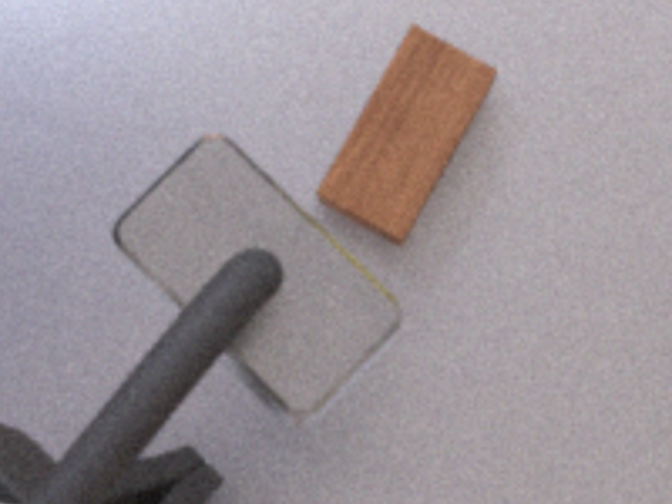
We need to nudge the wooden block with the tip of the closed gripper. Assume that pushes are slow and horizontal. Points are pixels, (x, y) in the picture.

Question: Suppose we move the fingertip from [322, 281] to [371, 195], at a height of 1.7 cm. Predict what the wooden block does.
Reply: It slides along with almost no turn.
